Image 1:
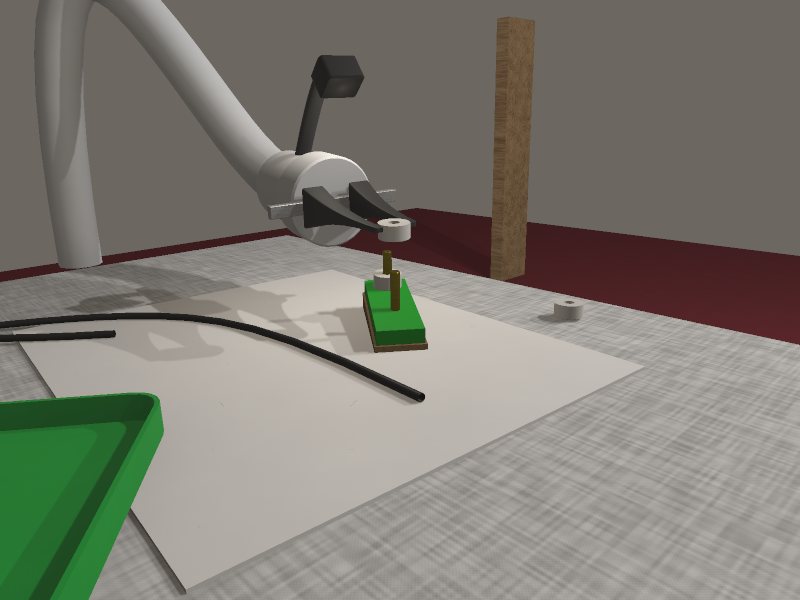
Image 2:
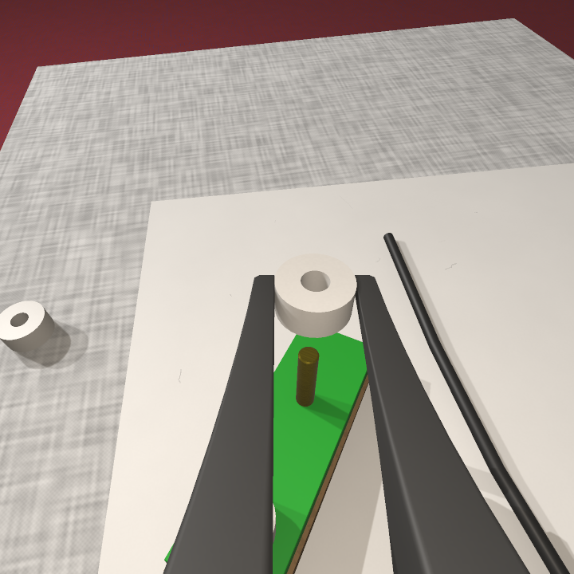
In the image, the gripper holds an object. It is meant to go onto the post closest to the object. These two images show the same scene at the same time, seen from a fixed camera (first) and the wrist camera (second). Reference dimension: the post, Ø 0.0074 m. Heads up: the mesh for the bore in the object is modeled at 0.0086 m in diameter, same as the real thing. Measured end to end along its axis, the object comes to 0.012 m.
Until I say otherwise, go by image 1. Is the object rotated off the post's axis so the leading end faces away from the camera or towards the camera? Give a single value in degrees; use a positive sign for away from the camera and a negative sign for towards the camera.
0
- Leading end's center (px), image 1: [394, 237]
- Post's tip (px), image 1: [394, 271]
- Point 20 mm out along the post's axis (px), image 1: [394, 245]
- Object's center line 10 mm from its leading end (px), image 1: [393, 224]
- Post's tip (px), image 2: [308, 354]
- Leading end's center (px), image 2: [313, 307]
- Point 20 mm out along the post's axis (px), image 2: [311, 317]
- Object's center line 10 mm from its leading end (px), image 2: [315, 284]
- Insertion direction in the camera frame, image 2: [-0.01, 0.70, 0.72]
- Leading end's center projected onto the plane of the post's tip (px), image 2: [308, 355]
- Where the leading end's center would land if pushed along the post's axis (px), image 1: [394, 271]
